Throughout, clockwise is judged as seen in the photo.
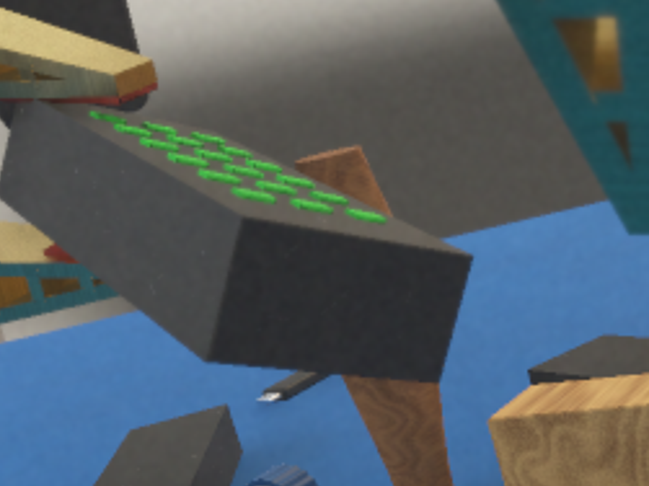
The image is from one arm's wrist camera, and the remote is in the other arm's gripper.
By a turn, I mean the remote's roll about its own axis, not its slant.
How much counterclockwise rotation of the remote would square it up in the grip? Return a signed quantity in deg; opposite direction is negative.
27
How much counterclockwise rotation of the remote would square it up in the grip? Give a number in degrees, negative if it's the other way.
27
